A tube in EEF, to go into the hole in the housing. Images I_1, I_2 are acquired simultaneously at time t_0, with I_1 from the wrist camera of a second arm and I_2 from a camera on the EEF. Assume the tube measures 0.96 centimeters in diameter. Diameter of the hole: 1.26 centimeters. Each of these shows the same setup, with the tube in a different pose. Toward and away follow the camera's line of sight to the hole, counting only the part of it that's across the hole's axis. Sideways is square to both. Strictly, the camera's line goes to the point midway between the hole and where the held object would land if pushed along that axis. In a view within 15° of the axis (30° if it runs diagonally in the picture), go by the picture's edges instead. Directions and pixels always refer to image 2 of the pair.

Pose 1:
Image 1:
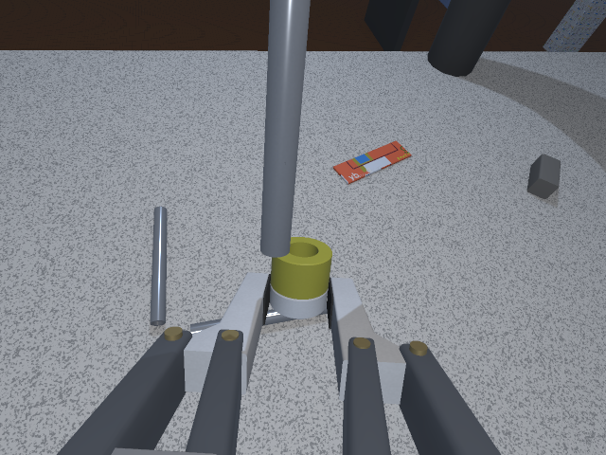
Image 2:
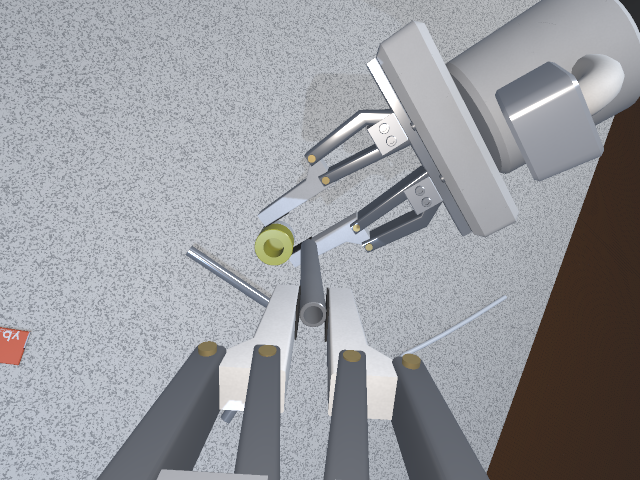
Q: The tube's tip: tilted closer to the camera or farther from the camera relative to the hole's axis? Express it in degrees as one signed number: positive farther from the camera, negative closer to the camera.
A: 3
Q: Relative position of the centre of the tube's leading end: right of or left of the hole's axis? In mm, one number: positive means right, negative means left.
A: 20.6
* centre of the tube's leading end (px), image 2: (308, 247)

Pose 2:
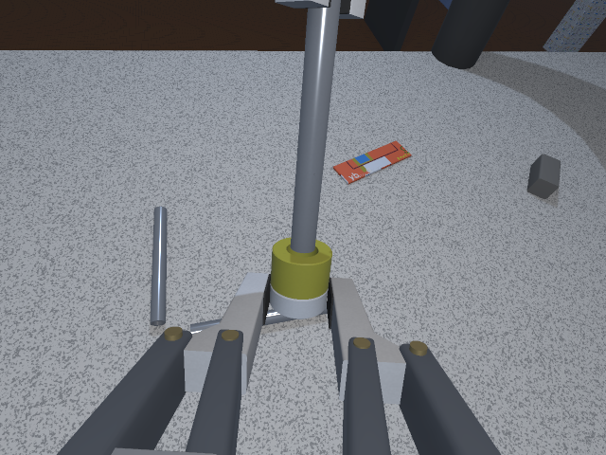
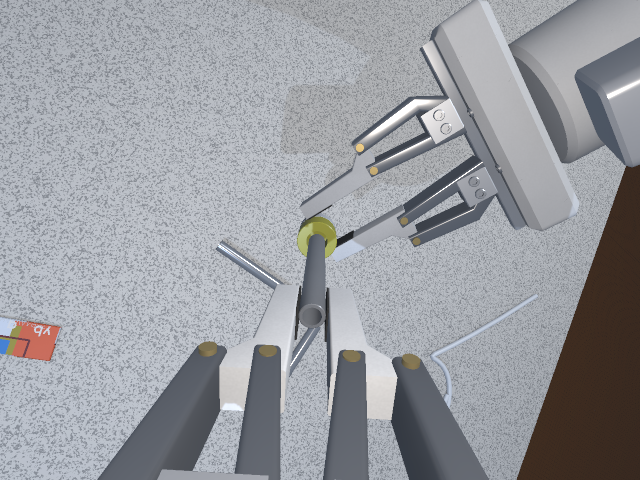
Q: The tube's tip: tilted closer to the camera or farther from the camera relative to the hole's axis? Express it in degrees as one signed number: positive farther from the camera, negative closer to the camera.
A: 0
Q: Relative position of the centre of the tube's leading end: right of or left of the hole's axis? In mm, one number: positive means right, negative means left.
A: 0.0
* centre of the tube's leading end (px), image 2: (316, 241)

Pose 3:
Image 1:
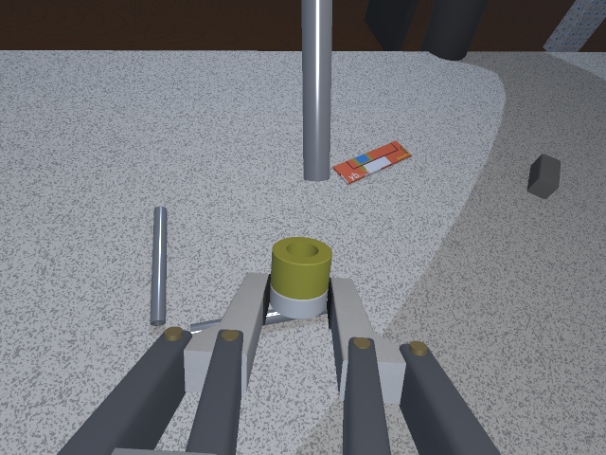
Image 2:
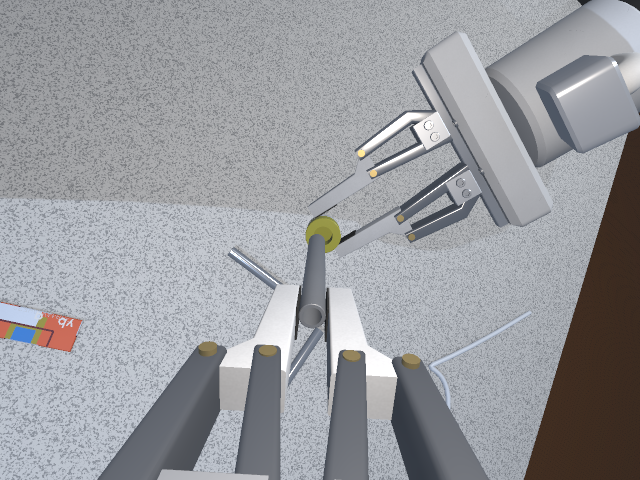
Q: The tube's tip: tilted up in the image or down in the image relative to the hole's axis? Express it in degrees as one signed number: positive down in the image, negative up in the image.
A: -6
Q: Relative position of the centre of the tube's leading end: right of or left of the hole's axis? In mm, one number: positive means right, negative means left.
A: -3.6
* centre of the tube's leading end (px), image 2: (316, 241)

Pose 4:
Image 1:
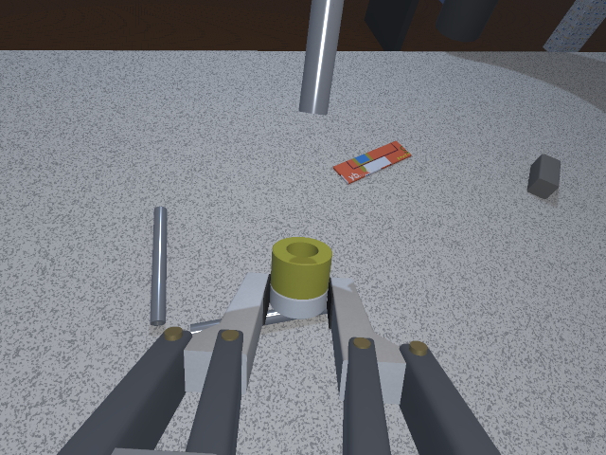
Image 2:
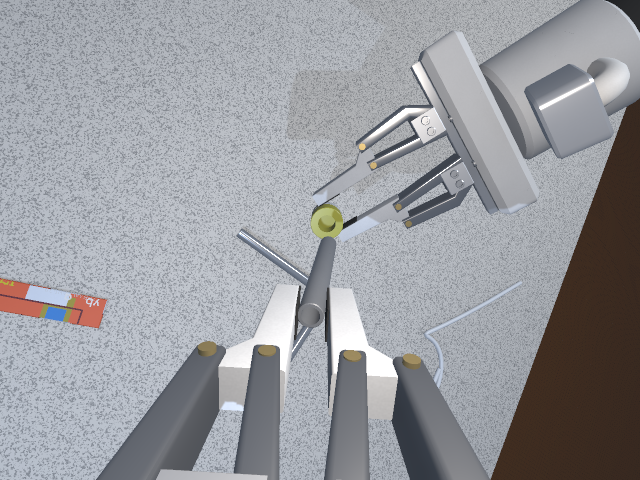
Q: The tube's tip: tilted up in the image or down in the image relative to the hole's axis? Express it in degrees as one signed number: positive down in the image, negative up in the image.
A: 0
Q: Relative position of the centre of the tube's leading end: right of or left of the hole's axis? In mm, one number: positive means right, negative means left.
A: 0.4
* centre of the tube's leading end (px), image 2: (328, 244)

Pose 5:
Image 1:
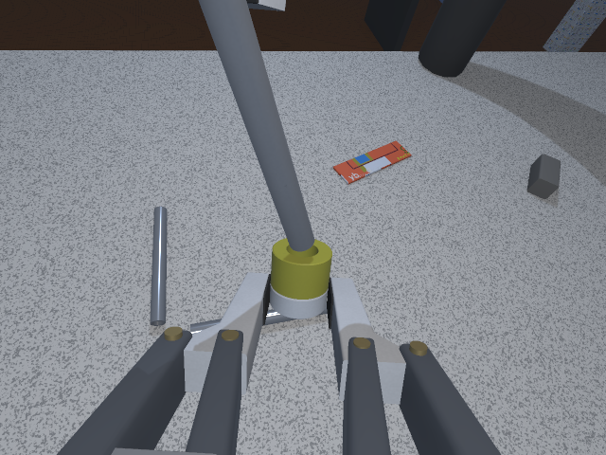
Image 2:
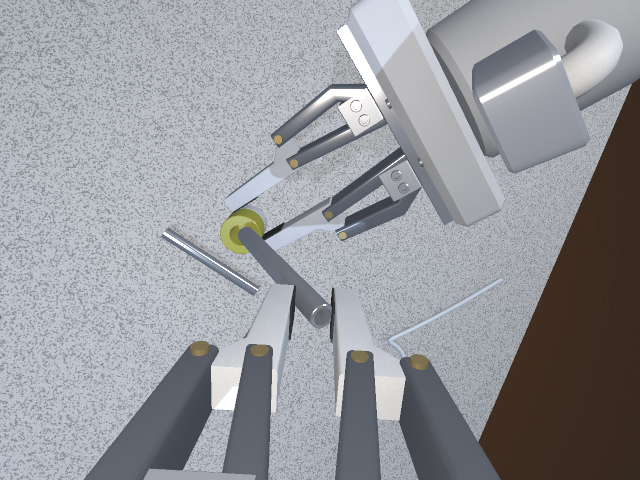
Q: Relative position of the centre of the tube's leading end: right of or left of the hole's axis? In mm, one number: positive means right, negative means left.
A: 2.7
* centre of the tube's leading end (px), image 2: (246, 234)

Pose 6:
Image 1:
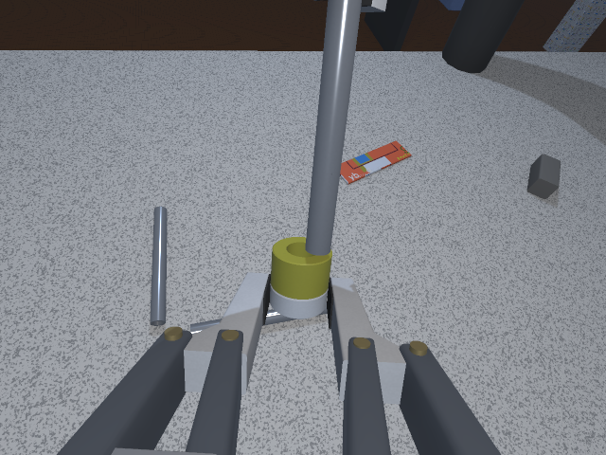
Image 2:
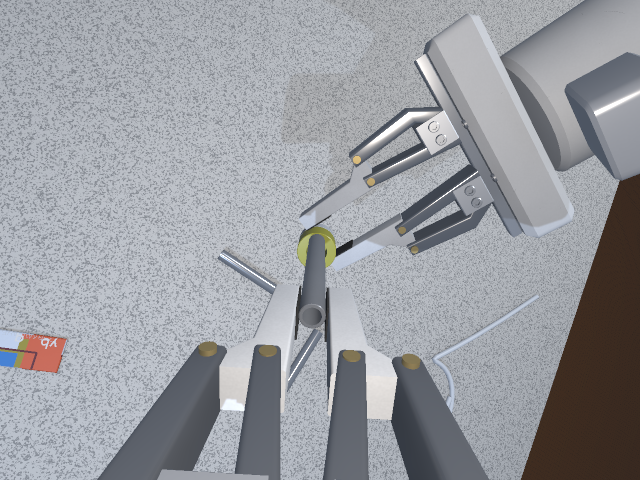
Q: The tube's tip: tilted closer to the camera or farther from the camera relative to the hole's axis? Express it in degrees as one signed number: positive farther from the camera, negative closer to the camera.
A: 0
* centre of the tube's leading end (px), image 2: (316, 241)
